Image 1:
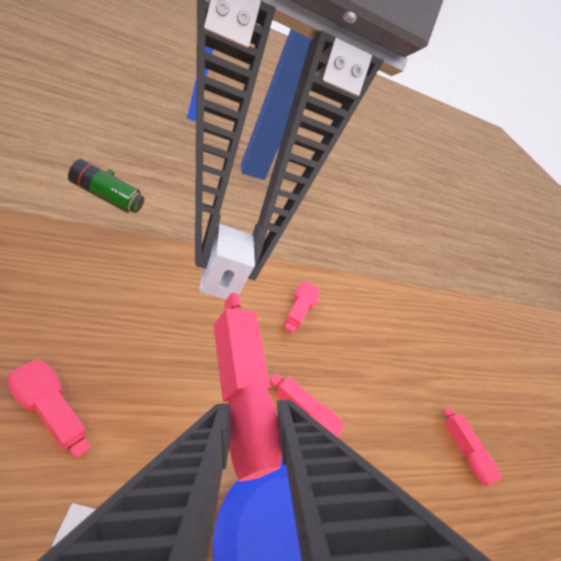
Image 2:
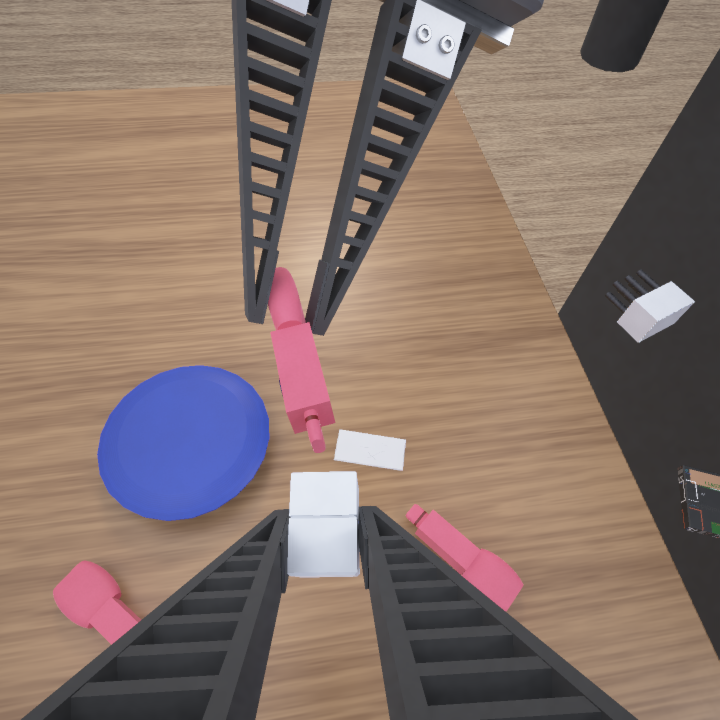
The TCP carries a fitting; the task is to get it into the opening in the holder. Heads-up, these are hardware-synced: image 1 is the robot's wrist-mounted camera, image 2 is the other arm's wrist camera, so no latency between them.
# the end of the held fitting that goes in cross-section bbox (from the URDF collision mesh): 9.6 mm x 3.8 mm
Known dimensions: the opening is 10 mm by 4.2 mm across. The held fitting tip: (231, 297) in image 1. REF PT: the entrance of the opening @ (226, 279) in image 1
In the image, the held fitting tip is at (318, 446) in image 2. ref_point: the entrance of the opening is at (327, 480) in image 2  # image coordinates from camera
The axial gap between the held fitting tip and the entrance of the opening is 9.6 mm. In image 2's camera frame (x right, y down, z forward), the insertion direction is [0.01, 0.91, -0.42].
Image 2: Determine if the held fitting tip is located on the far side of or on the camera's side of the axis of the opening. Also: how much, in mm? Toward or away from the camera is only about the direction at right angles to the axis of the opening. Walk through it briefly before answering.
Image 2: tip at (318, 446), opening at (327, 480)
Image 1: tip at (231, 297), opening at (226, 279)
Let g be the gap along the axis, d the offset away from image 2's camera, and s the offset to the right in image 2
s ≈ -2.7 mm
In image 2 it looks 9.3 mm out along the axis: 0.98 g - 0.19 d = 9.3
In image 1 it looks 7.3 mm out along the axis: 0.63 g + 0.75 d - 0.17 s = 7.3
Solving: g = 9.7 mm, d = 1.0 mm
=> Far side, 1.0 mm
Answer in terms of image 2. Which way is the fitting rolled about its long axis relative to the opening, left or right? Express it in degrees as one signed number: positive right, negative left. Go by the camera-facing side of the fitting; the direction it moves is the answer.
-1
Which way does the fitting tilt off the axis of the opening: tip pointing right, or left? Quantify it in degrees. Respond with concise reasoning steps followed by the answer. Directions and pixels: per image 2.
Tip at (318, 446)
50 mm back along its center line: (288, 319)
If it were straight, that would be at (321, 295)
The difference has a component of 33.8 px left
At about 3.01 px/mm, that's 33.8 / 3.01 = 11.2 mm
Its tail end leans asin(11.2 / 50) = 13° that way, so its tip points right
=> Right, 13°
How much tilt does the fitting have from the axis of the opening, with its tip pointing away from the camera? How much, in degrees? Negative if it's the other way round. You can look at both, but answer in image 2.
-14
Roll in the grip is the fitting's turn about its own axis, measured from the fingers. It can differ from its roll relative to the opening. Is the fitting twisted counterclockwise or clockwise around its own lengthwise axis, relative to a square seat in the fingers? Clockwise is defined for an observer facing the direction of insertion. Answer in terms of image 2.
Clockwise
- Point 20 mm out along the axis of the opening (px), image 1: (224, 312)
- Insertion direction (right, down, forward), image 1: [-0.08, -0.63, 0.77]
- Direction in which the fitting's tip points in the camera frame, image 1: [-0.20, -0.82, 0.53]
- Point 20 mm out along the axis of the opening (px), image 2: (328, 410)
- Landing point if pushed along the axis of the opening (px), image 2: (317, 480)
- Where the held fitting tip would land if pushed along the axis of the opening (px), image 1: (231, 282)
